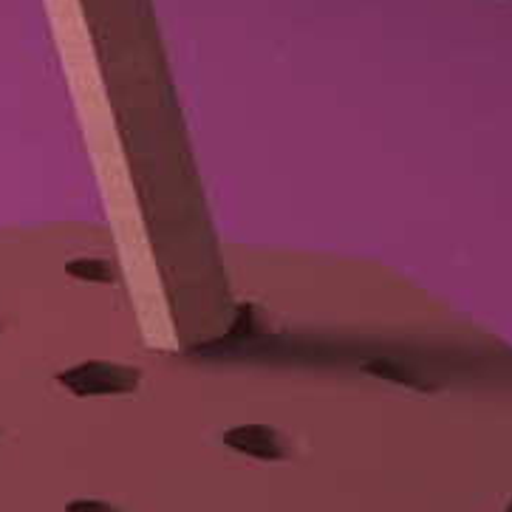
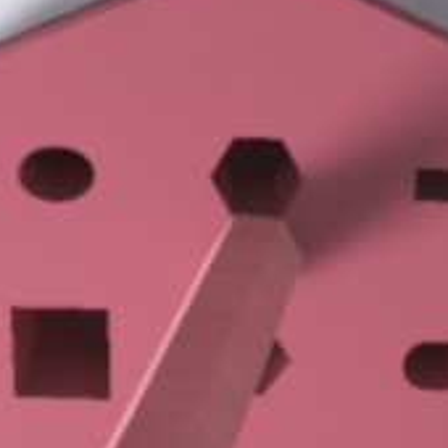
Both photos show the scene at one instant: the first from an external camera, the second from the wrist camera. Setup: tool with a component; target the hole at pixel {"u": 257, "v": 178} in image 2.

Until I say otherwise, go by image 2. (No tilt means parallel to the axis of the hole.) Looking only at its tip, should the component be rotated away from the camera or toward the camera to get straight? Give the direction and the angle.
Away from the camera, 8°

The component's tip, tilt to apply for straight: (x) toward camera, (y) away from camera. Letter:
y

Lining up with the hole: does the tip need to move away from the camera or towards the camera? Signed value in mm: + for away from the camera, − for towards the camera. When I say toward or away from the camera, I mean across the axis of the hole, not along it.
-10.1

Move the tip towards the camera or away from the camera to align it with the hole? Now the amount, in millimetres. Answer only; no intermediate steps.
towards, 10.1 mm

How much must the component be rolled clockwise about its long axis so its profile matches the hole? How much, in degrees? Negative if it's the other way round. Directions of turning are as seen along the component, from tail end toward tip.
-1

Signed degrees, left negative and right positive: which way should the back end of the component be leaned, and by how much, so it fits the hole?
+13°

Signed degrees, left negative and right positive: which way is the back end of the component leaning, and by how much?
-13°
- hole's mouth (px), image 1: (242, 320)
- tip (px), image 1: (191, 330)
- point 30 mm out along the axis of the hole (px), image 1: (245, 99)
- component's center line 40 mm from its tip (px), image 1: (106, 32)
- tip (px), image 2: (257, 253)
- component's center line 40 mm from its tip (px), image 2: (185, 413)
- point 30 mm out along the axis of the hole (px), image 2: (264, 240)
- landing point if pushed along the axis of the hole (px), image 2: (257, 249)
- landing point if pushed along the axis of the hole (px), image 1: (191, 342)

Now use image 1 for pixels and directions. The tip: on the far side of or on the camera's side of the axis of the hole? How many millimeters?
camera's side, 7.7 mm

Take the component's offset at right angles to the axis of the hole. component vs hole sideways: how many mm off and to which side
6.6 mm, left
